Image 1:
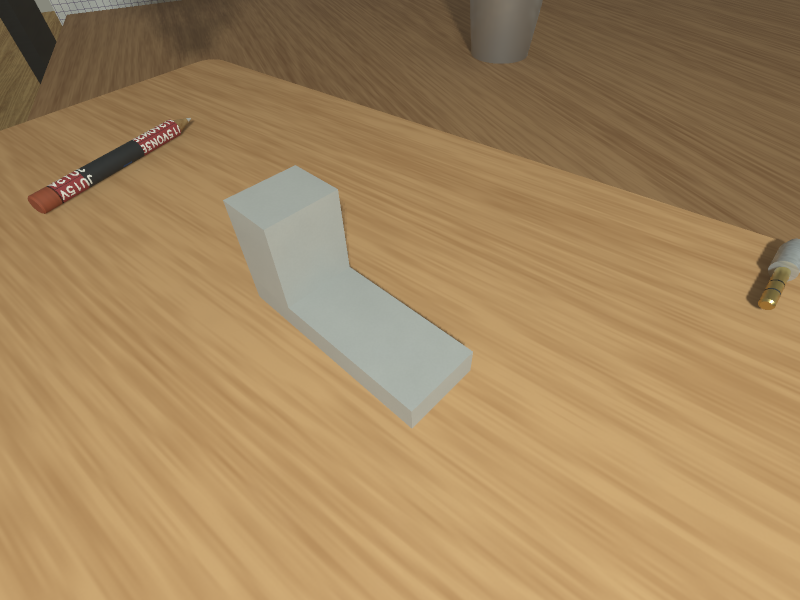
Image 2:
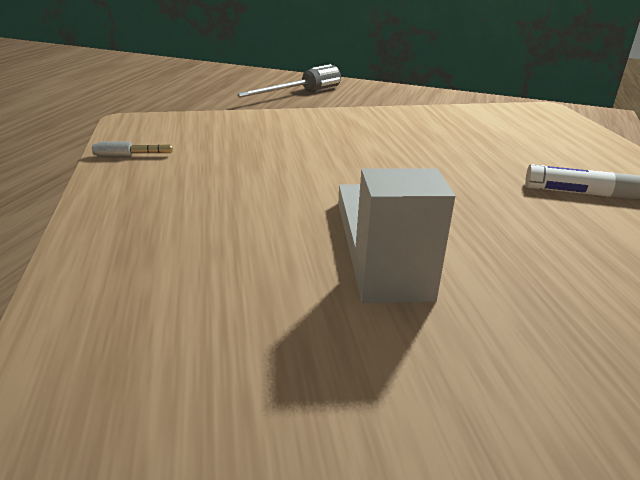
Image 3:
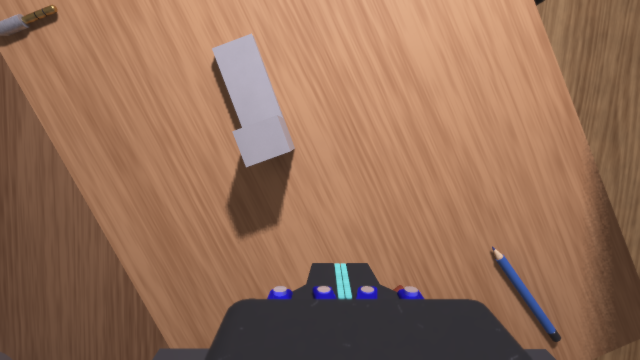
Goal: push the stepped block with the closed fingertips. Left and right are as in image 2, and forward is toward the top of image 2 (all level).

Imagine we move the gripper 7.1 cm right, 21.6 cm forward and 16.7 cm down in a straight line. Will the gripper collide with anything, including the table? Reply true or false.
false
